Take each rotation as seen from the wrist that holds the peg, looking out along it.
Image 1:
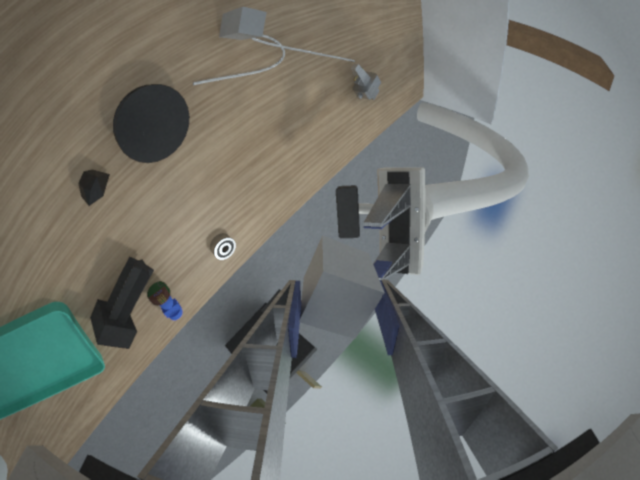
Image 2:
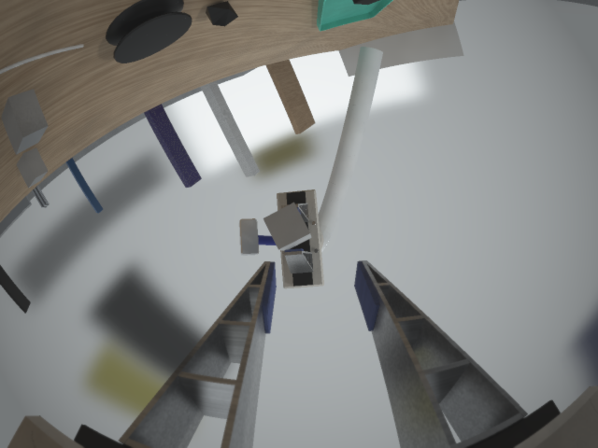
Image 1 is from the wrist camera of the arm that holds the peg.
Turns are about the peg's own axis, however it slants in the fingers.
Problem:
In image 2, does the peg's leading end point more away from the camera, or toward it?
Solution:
Toward

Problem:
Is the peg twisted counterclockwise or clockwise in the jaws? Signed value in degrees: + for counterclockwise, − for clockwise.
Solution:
-22.4

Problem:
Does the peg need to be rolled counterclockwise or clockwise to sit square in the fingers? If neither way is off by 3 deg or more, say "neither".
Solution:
Counterclockwise
